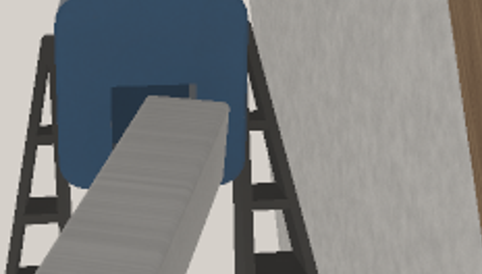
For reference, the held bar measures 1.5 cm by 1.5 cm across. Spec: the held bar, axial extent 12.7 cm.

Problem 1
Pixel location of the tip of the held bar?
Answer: [184, 138]

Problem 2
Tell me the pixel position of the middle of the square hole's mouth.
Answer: [153, 127]

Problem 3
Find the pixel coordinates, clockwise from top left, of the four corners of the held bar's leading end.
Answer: [145, 94], [229, 102], [222, 181], [141, 172]

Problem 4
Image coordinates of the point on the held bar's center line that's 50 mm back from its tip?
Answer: [128, 251]

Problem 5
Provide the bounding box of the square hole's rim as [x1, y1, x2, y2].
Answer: [110, 83, 196, 168]

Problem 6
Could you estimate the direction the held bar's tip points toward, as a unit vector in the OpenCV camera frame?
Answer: [0.29, -0.43, 0.85]

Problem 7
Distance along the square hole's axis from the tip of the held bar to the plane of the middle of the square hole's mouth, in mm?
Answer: Hard to tell when looking along the axis: probably 0 to 23 mm. A side view would help.

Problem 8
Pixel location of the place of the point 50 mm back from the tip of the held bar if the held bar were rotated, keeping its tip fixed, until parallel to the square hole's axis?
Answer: [205, 222]

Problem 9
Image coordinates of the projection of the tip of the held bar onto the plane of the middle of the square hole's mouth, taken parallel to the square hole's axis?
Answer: [182, 130]

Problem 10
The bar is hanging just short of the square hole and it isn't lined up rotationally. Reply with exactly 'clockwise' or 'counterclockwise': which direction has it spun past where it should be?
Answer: clockwise

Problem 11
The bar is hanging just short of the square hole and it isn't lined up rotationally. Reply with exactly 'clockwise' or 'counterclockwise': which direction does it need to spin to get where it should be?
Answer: counterclockwise

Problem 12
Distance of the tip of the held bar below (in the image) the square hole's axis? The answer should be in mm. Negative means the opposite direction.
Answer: 0.5

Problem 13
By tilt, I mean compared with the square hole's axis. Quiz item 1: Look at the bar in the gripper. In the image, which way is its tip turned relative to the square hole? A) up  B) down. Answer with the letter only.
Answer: A

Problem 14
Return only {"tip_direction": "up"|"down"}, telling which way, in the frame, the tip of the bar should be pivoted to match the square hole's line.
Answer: {"tip_direction": "down"}

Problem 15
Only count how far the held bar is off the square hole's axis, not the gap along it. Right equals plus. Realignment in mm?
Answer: -5.3 mm

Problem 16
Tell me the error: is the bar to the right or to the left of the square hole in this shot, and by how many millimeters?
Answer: To the right, 5.3 millimeters
